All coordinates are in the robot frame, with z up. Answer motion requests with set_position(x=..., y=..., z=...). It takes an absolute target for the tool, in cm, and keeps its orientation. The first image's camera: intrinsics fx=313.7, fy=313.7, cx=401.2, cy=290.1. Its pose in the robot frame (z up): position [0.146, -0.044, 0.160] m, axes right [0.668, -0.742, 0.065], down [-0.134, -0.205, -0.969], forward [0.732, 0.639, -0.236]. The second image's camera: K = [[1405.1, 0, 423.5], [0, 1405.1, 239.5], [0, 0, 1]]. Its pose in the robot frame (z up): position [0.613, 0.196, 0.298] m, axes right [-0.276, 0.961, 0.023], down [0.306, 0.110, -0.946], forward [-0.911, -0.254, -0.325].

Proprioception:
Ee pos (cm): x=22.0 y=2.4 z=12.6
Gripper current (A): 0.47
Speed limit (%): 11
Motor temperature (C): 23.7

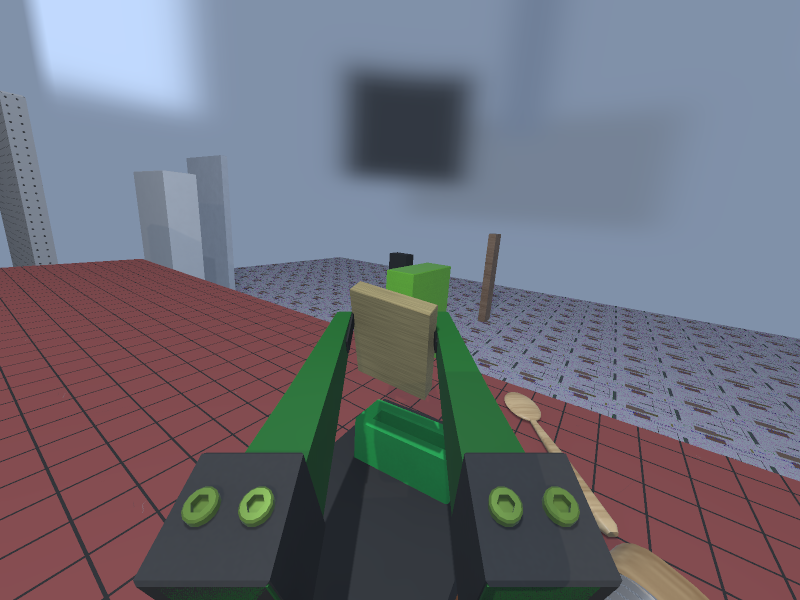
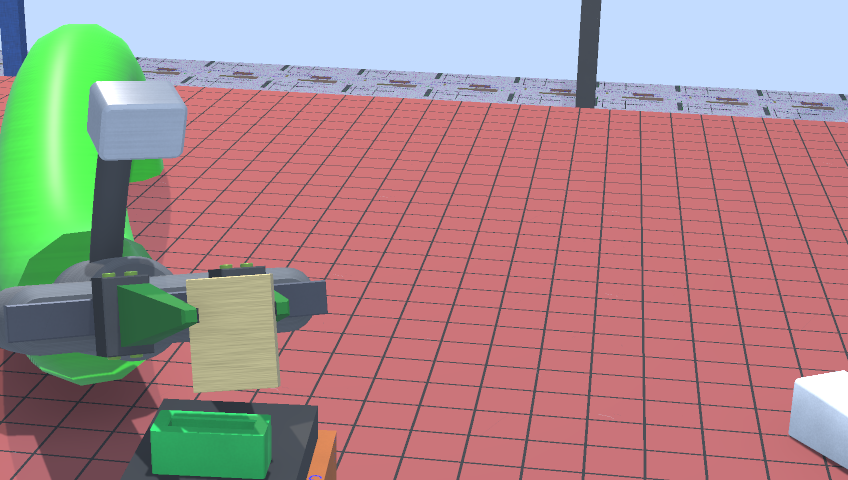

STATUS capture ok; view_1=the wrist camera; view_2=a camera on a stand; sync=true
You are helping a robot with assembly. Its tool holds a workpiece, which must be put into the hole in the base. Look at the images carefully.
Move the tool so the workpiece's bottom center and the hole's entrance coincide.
set_position(x=21.9, y=1.4, z=11.2)

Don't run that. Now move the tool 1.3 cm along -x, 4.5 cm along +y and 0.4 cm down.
set_position(x=20.7, y=6.9, z=12.2)
